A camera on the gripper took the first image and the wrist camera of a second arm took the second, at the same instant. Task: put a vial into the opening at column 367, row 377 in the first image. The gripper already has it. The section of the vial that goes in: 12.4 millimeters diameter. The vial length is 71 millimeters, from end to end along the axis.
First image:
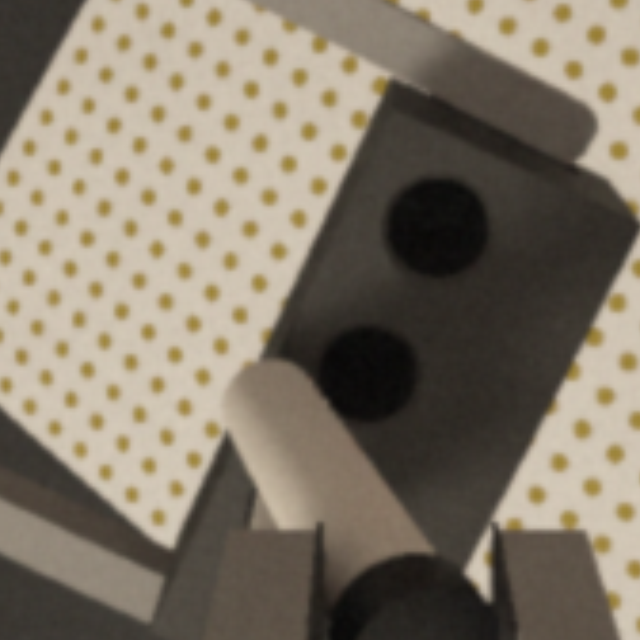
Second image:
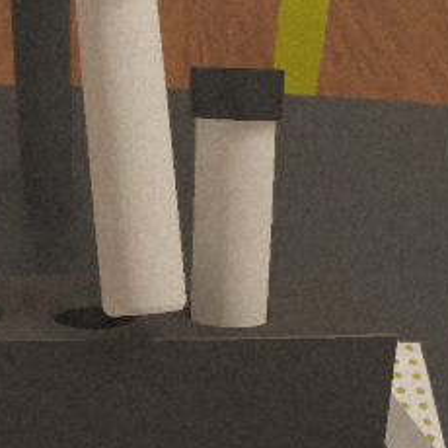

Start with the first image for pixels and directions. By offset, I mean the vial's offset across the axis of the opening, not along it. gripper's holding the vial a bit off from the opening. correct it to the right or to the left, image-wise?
to the right
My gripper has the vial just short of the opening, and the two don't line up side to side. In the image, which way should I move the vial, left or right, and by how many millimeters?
Right, 12.5 mm
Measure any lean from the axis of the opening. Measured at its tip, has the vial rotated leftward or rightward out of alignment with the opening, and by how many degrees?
Leftward, 15.5°
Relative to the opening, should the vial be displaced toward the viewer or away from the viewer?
Toward the viewer
